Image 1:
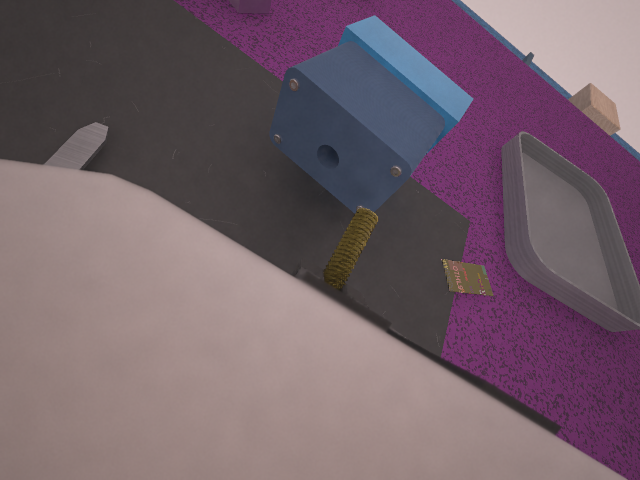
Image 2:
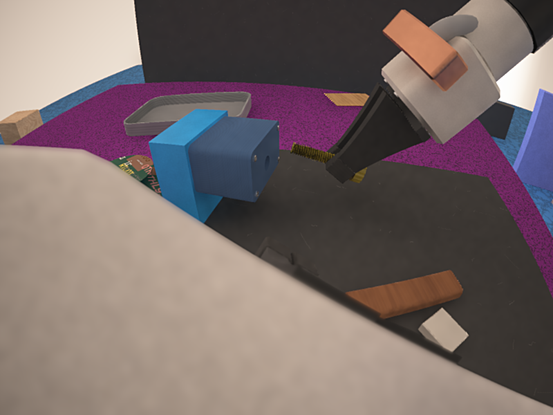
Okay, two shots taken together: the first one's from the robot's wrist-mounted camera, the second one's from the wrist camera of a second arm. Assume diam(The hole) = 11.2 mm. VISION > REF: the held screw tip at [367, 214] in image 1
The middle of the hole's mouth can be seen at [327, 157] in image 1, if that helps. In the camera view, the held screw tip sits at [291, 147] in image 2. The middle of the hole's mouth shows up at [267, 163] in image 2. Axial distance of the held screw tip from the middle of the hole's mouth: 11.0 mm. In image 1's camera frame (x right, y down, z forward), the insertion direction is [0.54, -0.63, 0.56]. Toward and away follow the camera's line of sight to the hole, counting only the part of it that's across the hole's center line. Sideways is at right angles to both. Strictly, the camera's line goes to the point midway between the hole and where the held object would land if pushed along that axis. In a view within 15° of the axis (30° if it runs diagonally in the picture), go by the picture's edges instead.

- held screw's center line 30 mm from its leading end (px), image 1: [333, 278]
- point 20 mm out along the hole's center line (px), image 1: [301, 180]
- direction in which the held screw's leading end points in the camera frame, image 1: [0.48, -0.81, 0.33]
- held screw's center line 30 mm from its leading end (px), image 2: [327, 158]
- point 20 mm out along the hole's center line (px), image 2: [293, 167]
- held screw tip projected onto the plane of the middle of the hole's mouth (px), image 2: [278, 145]
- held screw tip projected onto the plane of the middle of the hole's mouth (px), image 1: [378, 200]
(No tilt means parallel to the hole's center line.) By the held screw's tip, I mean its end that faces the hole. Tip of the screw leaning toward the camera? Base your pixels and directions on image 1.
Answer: Yes
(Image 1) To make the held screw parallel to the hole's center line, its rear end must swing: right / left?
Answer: left
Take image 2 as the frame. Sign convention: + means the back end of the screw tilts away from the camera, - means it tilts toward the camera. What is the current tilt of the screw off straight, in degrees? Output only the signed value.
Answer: +15
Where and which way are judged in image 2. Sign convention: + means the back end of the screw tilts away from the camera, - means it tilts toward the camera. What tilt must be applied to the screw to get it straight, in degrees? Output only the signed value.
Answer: -15
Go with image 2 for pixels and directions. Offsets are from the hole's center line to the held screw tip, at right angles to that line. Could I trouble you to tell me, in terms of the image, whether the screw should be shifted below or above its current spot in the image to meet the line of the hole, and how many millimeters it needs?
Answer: Below, 14 mm
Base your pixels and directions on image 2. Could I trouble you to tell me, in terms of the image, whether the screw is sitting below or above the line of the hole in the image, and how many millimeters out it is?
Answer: Above, 14 mm
